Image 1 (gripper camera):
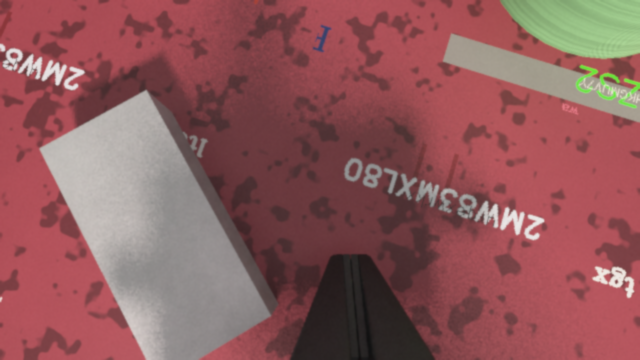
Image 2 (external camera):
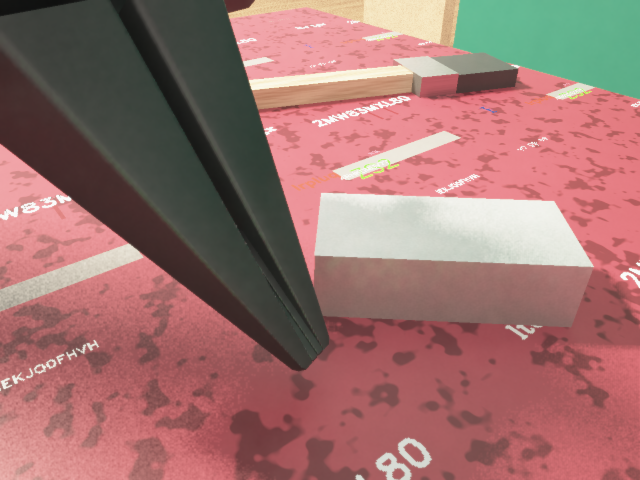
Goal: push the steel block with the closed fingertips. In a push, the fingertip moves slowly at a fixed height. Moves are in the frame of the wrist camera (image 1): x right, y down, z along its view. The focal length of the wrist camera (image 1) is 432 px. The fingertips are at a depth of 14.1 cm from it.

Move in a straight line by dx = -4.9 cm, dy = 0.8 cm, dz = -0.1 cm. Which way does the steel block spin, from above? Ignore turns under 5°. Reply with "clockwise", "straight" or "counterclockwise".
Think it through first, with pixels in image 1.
The push goes from (349, 257) to (197, 283).
In image 1, it goes mostly left.
The center of mass is at (165, 230).
The push's line passes below the center of mass.
Pushing left, below the center of mass, turns it clockwise.
Answer: clockwise
